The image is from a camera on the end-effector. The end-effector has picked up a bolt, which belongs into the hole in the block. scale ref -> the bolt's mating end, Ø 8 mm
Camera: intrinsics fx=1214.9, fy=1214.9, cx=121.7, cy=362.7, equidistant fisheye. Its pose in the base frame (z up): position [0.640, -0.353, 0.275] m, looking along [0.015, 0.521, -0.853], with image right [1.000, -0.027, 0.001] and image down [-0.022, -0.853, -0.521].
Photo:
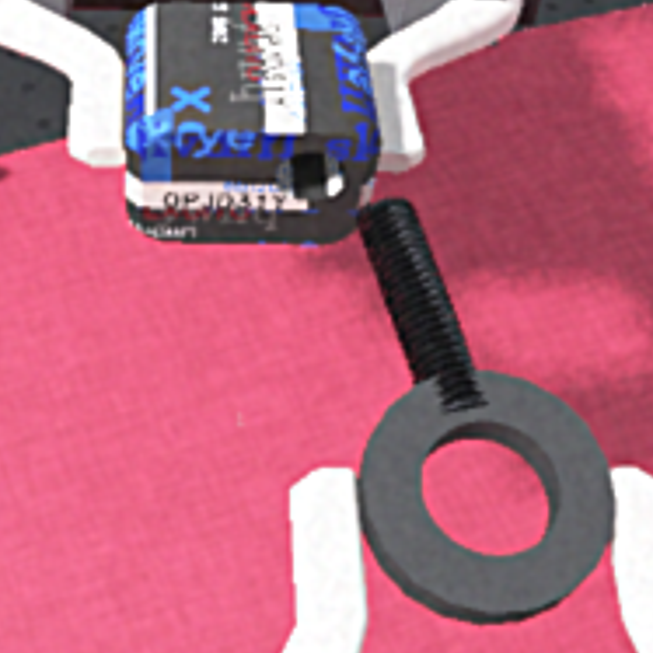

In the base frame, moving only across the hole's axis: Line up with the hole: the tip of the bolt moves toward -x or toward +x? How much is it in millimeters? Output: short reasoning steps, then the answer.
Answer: Move to the right ≈ -8.7 mm, along [0.97, -0.03, 0.23]
Move away from the viewer ≈ -6.4 mm, along [0.23, -0.06, -0.97]
x: -8.7 × 0.97 + -6.4 × 0.23 = -9.9 mm
Answer: 9.9 mm -x

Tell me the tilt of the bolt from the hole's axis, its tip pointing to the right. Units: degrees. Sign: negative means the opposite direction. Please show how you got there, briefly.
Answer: Tip at [384, 214]
50 mm back along its center line: [515, 580]
If it were straight, that would be at [431, 577]
The difference has a component of 86.5 px to the right
At about 9.23 px/mm, that's 86.5 / 9.23 = 9.4 mm
Its rear end leans asin(9.4 / 50) = 11° that way, so its tip points to the left
Answer: -11

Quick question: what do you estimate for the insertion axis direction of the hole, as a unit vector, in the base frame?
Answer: [0.05, 1.00, -0.05]

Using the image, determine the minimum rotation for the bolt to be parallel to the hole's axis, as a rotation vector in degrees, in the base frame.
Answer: [-4, 0, -12]

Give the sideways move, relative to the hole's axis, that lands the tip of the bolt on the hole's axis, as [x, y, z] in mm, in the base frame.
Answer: [-10.0, 0.7, 4.2]

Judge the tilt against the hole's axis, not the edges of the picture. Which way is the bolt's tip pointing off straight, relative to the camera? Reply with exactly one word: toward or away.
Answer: toward

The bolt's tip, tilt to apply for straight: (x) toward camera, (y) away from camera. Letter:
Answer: y

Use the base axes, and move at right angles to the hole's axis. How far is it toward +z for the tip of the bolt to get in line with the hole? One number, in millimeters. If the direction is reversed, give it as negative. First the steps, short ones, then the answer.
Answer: Move to the right ≈ -8.7 mm, along [0.97, -0.03, 0.23]
Move away from the viewer ≈ -6.4 mm, along [0.23, -0.06, -0.97]
z: -8.7 × 0.23 + -6.4 × -0.97 = 4.2 mm
Answer: 4.2

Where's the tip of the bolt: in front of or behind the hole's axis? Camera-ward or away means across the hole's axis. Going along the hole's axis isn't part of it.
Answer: Behind

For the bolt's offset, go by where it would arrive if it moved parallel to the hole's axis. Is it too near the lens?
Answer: No

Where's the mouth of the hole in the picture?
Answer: [310, 176]

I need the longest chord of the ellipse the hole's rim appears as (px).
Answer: 72

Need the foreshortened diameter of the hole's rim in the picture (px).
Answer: 49

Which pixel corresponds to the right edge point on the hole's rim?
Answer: [345, 172]

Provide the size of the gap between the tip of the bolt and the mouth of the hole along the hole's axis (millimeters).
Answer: 2.1

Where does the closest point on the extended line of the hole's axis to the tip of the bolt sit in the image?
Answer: [311, 189]

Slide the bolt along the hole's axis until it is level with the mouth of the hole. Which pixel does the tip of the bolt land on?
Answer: [382, 202]
